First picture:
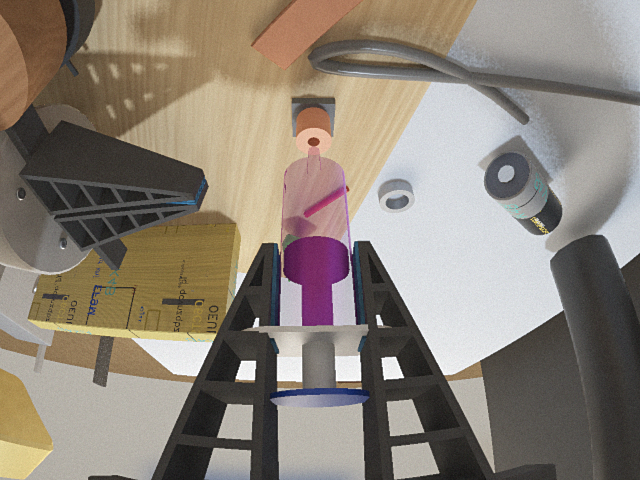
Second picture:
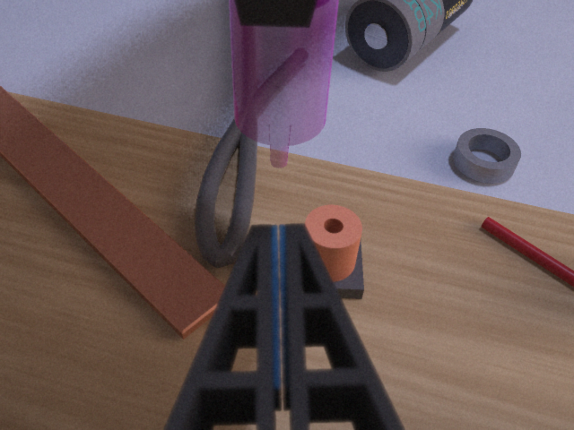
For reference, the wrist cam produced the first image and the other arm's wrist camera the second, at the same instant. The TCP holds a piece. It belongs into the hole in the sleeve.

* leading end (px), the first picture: (313, 150)
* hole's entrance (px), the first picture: (313, 141)
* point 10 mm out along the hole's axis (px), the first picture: (314, 156)
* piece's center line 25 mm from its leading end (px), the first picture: (314, 200)
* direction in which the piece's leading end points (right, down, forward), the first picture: [-0.03, -0.83, 0.55]
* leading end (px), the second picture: (278, 162)
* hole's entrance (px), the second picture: (333, 225)
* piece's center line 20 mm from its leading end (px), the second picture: (280, 98)
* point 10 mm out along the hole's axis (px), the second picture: (336, 202)
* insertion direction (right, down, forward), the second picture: [-0.03, 0.66, 0.75]
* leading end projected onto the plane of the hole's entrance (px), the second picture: (277, 224)
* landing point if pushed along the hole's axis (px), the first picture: (313, 113)
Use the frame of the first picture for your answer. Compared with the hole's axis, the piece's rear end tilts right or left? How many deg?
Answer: 0°
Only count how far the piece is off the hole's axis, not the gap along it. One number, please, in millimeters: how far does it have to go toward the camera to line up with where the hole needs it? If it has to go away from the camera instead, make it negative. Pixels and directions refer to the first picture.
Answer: -16.3 mm
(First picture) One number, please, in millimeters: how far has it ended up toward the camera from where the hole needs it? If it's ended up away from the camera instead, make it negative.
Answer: +16.3 mm
